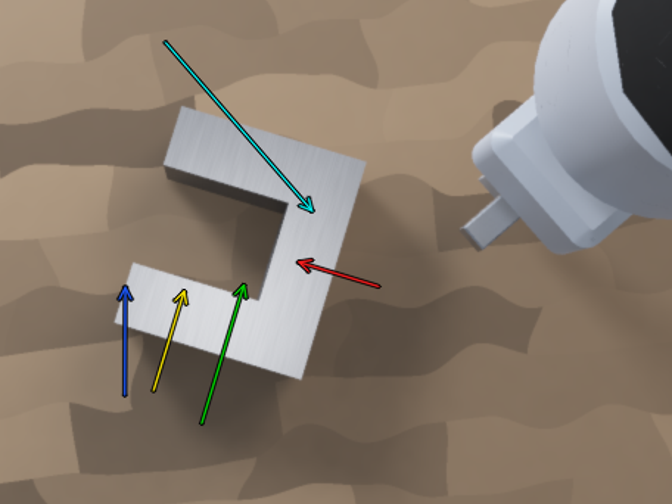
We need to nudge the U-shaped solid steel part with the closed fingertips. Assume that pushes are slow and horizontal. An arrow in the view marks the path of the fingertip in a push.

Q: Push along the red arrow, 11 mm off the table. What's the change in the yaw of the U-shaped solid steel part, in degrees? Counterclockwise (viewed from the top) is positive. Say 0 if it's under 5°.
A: 0
